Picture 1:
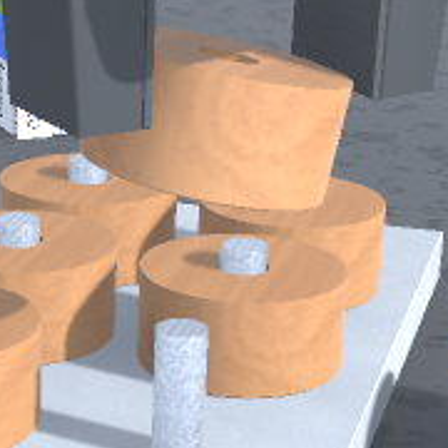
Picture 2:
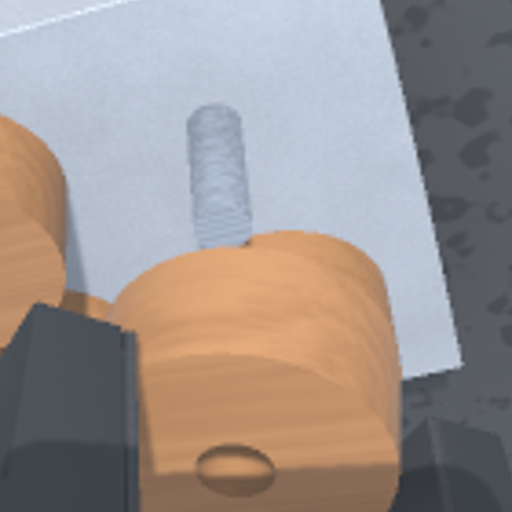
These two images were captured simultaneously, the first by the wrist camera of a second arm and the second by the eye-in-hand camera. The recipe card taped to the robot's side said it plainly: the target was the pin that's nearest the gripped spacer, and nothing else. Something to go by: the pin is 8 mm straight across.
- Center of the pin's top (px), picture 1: (181, 327)
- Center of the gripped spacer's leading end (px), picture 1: (200, 173)
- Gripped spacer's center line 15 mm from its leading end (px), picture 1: (224, 71)
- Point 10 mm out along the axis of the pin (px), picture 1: (184, 265)
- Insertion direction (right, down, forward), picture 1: [-0.01, 0.91, 0.40]
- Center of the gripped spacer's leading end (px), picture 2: (248, 362)
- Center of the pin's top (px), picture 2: (223, 229)
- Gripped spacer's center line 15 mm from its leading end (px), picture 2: (237, 455)
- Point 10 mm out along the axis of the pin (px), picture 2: (227, 285)
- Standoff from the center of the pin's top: 0.025 m
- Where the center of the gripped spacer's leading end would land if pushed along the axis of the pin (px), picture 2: (235, 213)
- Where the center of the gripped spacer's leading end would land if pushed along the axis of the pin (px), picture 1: (193, 335)

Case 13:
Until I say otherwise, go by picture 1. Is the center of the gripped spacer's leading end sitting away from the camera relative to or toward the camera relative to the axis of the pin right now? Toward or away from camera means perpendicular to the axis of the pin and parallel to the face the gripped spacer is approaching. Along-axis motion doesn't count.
Toward

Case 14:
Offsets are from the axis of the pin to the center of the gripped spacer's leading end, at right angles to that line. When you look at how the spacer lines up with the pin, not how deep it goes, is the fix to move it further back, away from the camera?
Yes

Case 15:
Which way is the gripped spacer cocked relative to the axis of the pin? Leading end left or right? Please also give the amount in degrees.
Left, 10 deg

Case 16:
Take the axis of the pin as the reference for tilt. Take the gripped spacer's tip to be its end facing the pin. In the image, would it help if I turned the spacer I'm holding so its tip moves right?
Yes

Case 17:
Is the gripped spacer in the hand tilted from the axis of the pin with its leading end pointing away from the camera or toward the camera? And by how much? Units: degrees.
Toward, 4 deg

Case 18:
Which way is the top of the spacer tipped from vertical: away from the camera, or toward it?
away

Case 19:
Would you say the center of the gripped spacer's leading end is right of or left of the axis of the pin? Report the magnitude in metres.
Right, 0.002 m

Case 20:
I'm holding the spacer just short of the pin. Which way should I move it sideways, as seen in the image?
Left.
